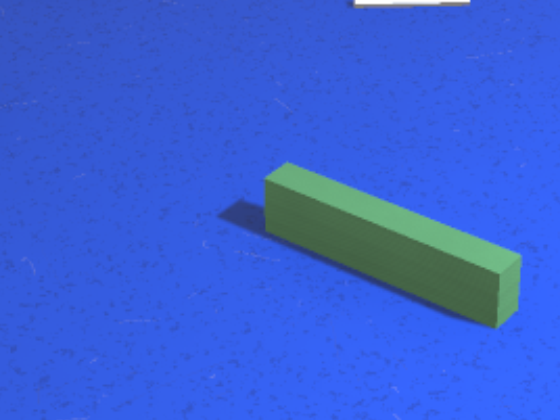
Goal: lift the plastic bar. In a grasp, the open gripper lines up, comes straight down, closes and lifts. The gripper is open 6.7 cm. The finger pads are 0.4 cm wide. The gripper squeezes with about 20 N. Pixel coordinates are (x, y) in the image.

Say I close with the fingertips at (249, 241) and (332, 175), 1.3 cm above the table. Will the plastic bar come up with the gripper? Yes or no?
Yes
